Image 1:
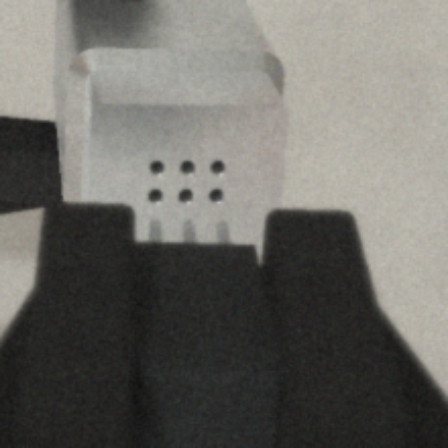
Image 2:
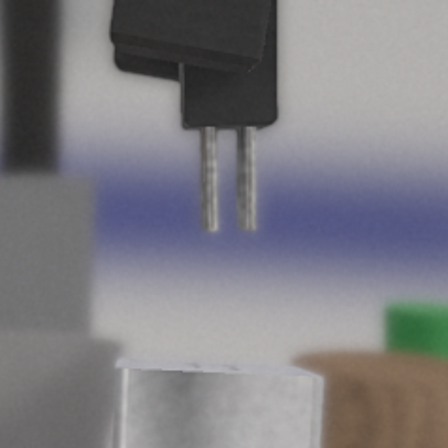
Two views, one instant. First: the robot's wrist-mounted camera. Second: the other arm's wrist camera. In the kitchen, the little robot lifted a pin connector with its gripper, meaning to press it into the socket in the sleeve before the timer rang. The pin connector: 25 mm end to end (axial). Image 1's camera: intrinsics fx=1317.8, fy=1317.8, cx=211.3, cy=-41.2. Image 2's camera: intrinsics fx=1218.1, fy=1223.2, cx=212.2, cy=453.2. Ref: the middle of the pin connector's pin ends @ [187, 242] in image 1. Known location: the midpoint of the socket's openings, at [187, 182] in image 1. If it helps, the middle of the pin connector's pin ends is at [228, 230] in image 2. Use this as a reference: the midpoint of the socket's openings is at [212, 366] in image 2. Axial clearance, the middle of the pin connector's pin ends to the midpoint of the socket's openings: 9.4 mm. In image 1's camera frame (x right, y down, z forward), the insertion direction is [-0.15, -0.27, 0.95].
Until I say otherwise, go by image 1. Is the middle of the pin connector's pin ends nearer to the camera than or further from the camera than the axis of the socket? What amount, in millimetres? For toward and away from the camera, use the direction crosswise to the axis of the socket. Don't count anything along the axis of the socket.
further, 0.1 mm
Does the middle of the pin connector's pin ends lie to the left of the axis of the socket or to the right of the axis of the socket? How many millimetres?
left, 1.3 mm
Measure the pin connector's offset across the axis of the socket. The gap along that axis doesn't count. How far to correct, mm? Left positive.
-1.3 mm
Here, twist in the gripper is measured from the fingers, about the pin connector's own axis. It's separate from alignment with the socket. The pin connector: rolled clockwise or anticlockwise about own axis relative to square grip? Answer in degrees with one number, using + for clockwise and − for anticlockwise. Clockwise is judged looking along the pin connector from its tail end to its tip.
0
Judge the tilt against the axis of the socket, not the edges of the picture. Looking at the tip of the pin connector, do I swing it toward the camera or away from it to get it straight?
Toward
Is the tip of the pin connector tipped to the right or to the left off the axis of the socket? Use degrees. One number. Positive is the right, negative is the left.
+4
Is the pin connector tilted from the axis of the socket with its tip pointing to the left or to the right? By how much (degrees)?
right, 4 degrees
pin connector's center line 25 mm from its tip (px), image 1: [205, 421]
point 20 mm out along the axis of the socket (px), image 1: [225, 308]
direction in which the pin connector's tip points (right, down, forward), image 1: [-0.06, -0.20, 0.98]
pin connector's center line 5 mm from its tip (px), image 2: [227, 155]
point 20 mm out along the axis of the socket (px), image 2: [226, 74]
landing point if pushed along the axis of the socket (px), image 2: [221, 367]
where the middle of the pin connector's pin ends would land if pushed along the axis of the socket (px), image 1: [172, 188]
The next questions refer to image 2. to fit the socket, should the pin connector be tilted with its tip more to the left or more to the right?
left
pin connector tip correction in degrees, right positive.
-4
